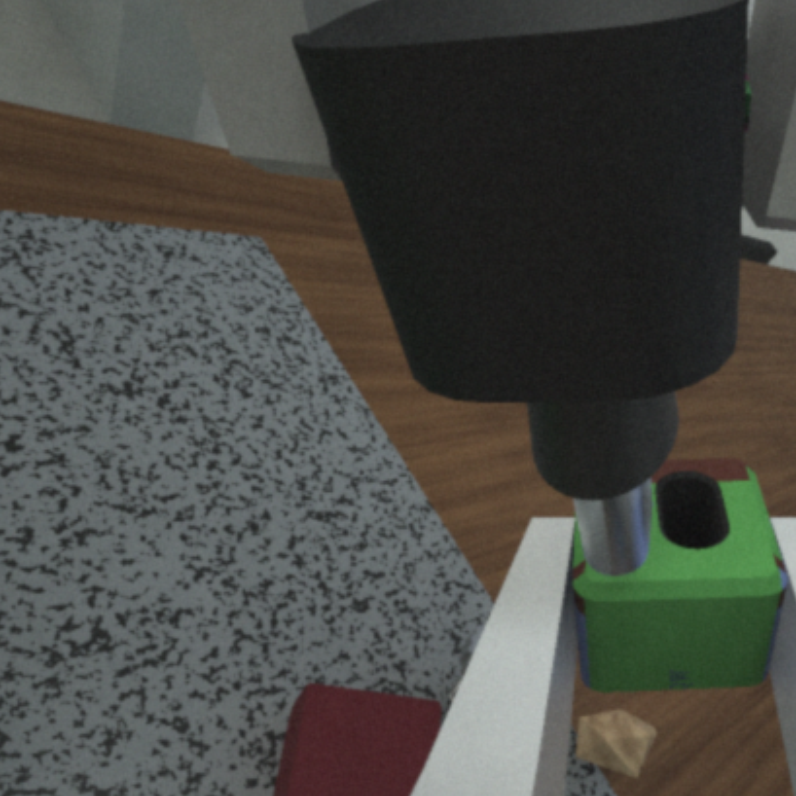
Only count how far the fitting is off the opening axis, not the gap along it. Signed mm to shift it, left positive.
-7.7 mm
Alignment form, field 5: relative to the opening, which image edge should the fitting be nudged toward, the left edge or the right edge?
Right edge
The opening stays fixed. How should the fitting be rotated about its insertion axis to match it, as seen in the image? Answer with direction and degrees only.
counterclockwise 7 degrees
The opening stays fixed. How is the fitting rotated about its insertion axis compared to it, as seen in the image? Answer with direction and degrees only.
clockwise 7 degrees
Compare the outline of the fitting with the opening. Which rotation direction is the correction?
Counterclockwise
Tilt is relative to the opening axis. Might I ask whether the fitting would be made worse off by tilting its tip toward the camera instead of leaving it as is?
No
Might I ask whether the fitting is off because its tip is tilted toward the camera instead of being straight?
No
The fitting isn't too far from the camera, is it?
No, it isn't.
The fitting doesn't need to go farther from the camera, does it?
Yes, it does.
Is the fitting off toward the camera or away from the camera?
toward the camera
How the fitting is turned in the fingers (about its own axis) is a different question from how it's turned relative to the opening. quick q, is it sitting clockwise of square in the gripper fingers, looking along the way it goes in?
yes
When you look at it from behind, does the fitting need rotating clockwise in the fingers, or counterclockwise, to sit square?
counterclockwise
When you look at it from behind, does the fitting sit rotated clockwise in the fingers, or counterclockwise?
clockwise
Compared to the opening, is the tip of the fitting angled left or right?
Right.
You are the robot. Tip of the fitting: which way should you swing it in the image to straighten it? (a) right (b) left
b
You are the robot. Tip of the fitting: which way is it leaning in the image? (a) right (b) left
a
